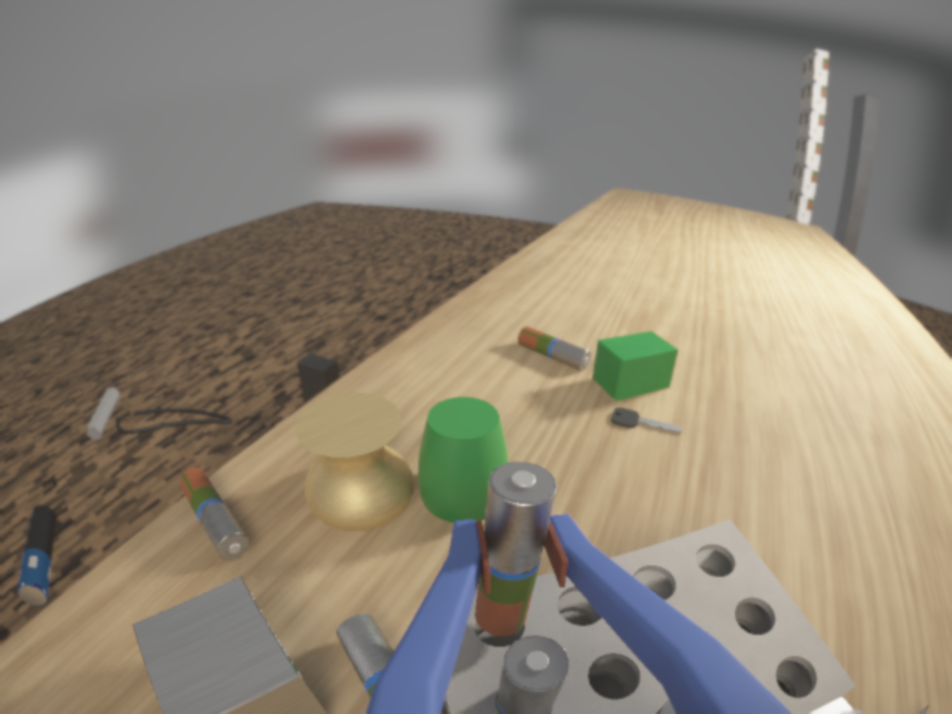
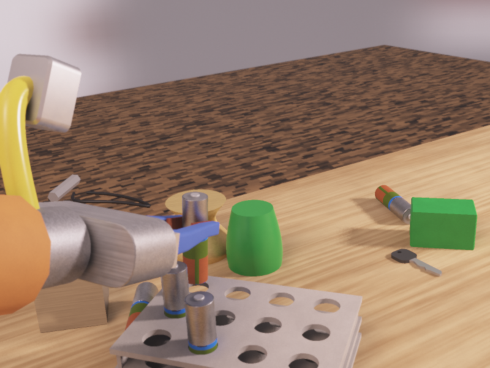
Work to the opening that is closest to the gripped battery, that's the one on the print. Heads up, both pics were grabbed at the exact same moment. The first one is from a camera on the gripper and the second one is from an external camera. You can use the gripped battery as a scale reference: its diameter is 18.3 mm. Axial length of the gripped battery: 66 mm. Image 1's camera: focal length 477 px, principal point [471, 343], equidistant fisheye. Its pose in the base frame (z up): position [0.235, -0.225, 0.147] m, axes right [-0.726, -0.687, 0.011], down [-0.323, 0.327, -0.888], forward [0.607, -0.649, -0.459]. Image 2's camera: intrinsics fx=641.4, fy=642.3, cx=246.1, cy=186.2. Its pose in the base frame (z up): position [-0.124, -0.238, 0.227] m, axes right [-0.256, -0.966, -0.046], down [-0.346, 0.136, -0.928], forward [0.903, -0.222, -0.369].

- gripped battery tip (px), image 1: [500, 615]
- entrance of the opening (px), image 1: [499, 625]
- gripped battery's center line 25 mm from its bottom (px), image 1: [508, 574]
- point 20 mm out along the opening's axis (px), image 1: [502, 597]
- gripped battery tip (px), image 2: [195, 278]
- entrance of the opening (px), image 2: [196, 287]
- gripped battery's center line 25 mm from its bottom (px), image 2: [195, 247]
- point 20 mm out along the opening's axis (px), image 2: [194, 263]
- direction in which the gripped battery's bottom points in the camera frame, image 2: [-0.02, 0.94, 0.34]
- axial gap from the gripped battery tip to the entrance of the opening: 7.4 mm
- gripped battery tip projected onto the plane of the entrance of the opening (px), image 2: [196, 287]
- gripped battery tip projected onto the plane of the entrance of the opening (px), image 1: [499, 625]
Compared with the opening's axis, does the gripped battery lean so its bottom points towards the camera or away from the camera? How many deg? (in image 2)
1 degree towards
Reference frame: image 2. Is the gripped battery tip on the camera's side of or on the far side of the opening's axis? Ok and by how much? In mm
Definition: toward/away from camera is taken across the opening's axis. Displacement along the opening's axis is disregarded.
0.0 mm
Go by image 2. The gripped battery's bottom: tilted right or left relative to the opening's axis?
left
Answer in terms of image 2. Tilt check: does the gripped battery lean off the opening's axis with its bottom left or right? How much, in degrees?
4 degrees left
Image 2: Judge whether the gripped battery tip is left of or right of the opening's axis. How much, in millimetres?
0.0 mm
